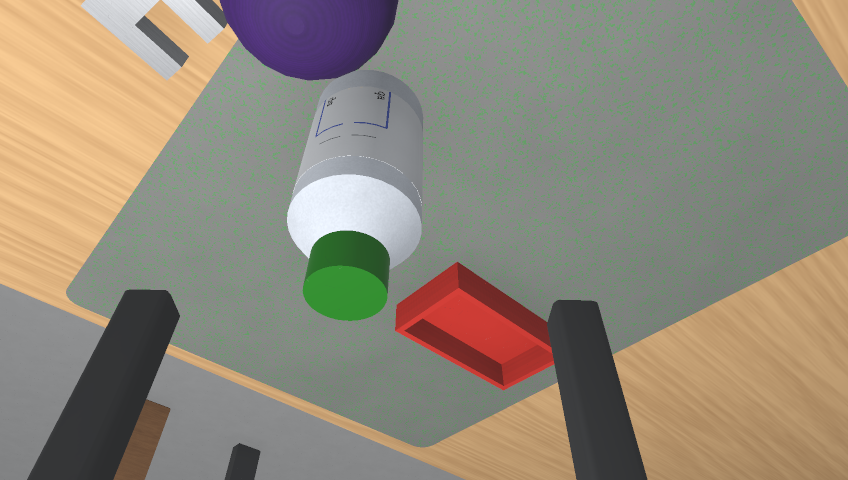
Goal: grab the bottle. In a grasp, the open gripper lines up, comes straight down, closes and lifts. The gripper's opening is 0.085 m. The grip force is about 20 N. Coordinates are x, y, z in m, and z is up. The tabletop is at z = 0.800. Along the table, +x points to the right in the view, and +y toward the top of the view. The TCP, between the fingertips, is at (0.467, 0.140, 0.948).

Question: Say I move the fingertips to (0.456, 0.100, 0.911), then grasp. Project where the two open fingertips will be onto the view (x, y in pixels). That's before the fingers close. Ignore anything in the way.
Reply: (219, 293) and (481, 300)

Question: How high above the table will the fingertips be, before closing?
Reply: 0.111 m

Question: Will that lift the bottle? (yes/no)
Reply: no

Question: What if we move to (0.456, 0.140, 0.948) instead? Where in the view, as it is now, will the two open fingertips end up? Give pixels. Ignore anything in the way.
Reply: (130, 301) and (503, 310)

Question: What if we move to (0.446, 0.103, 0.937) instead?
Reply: (155, 357) and (451, 364)
